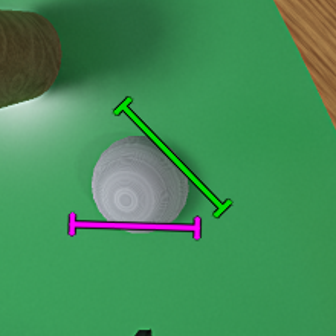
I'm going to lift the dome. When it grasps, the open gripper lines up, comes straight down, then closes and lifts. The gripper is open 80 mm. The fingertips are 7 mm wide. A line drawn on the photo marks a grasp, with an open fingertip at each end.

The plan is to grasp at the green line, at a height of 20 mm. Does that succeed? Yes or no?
No
